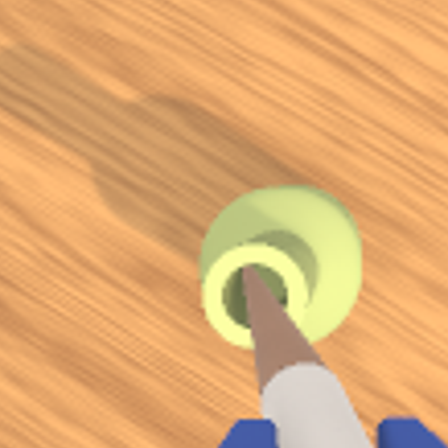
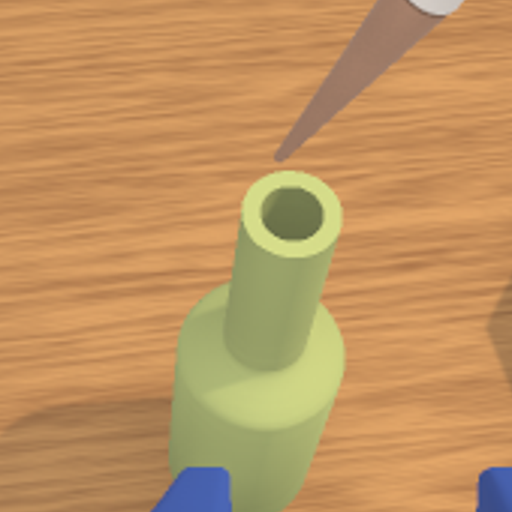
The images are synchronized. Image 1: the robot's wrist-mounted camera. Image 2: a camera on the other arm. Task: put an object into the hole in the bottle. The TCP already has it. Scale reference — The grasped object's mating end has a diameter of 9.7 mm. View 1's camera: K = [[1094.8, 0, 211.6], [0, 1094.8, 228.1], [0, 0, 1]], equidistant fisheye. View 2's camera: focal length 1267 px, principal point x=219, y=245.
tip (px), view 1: x=248, y=270
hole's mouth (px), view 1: x=254, y=296
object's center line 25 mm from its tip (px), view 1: x=270, y=325
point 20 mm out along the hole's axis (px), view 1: x=242, y=310
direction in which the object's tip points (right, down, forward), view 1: [-0.10, -0.27, 0.96]
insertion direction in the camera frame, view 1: [0.13, -0.04, 0.99]
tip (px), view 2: x=278, y=157
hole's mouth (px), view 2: x=292, y=213
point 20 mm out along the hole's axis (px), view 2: x=305, y=152
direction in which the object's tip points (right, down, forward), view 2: [-0.38, 0.42, 0.82]
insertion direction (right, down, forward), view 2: [-0.06, 0.48, 0.87]
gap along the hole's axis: 11.8 mm
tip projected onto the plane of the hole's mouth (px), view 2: x=272, y=193
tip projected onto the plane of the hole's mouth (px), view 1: x=255, y=265
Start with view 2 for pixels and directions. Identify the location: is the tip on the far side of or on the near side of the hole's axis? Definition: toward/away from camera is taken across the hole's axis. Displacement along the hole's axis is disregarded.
far side
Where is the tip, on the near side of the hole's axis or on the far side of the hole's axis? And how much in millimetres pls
far side, 3.4 mm
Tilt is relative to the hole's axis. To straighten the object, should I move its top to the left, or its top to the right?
Top to the left
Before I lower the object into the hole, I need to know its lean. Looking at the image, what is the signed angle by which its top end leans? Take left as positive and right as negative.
-19°
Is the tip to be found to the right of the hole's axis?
no
